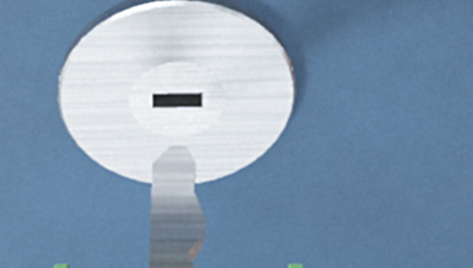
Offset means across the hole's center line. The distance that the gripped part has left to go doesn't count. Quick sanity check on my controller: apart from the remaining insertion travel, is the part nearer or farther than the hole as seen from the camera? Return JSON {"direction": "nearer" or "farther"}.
{"direction": "farther"}

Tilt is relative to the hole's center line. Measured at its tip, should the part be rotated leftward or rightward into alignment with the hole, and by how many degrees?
Leftward, 1.9°
